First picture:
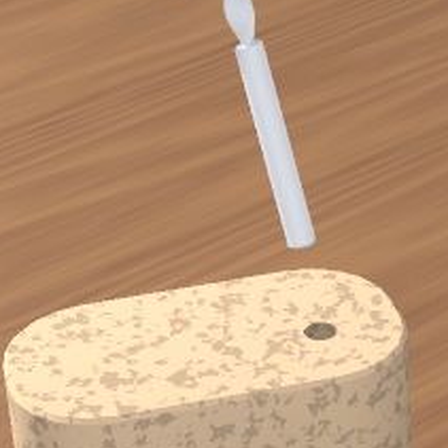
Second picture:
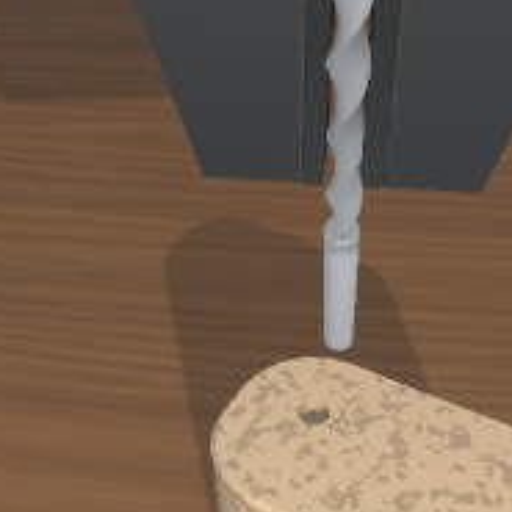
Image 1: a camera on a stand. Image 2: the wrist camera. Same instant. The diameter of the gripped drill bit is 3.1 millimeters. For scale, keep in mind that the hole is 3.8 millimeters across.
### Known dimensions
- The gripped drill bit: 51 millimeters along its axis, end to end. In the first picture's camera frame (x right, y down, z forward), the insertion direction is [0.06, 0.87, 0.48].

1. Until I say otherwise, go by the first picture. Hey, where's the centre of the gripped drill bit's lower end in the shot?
x=302, y=245
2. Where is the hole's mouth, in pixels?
x=320, y=331
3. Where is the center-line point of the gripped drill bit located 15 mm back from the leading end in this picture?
x=266, y=113
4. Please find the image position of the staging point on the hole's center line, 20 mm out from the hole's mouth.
x=313, y=173
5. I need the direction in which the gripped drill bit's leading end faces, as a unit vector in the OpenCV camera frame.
[0.26, 0.94, 0.20]
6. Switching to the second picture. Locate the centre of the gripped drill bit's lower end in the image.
x=338, y=338
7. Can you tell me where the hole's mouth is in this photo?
x=314, y=412
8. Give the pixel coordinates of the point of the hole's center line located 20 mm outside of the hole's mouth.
x=318, y=287
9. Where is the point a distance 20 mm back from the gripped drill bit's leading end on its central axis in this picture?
x=341, y=245
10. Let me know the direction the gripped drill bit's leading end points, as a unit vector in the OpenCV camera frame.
[-0.03, 0.58, 0.82]
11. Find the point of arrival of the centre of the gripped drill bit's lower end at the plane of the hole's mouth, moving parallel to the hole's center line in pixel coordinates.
x=333, y=410
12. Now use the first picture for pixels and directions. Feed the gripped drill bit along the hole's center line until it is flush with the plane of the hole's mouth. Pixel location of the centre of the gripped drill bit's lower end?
x=307, y=340
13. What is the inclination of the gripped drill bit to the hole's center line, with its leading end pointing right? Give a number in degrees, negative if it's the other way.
12
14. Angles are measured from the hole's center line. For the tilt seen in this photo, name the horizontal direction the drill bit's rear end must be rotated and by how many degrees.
Right, 12°
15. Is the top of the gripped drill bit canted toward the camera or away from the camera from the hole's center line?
away
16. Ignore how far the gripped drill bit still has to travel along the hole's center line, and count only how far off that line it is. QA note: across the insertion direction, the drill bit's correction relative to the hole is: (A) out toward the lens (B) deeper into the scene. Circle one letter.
B
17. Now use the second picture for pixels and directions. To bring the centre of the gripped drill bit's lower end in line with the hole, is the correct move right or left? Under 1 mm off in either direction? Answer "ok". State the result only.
left
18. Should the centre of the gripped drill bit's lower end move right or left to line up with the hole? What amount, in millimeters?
left, 2.3 mm
